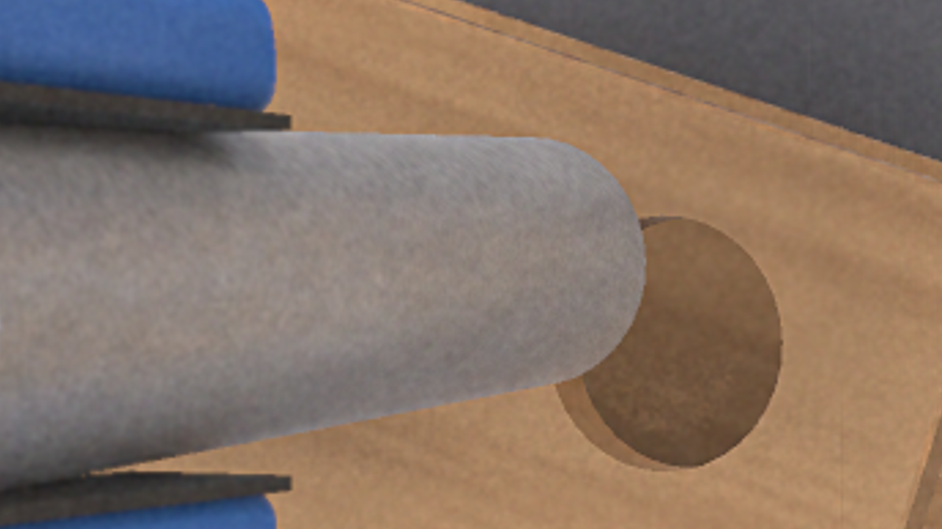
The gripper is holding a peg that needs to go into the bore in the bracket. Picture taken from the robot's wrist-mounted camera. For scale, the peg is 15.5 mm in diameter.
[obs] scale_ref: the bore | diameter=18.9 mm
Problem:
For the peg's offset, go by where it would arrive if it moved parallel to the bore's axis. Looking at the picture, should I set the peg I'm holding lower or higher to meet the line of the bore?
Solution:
lower
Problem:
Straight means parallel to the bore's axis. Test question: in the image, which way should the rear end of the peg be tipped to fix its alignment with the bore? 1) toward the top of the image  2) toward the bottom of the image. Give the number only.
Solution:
1
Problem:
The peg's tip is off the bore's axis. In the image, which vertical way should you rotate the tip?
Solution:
Down
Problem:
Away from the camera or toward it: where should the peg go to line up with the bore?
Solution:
Away from it
